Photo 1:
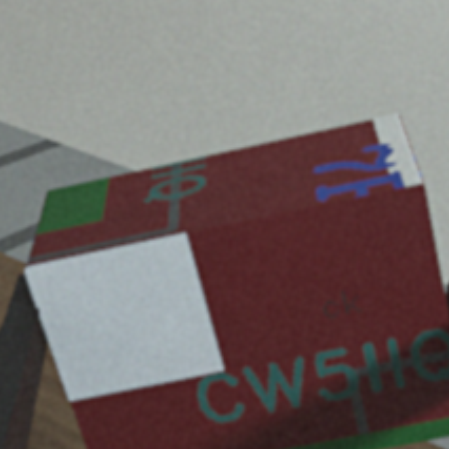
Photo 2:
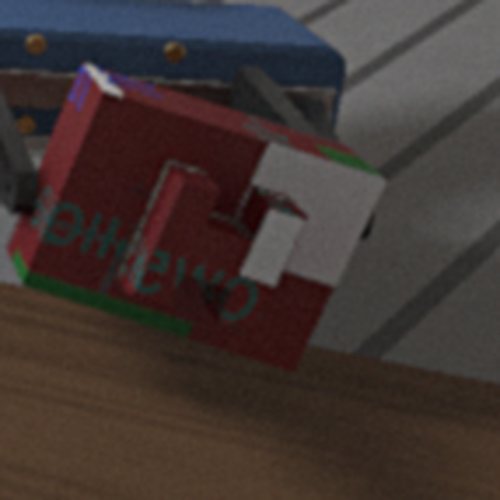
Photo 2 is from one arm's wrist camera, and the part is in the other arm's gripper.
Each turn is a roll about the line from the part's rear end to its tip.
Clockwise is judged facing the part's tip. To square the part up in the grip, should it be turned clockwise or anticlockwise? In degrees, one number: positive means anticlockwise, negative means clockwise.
14.3
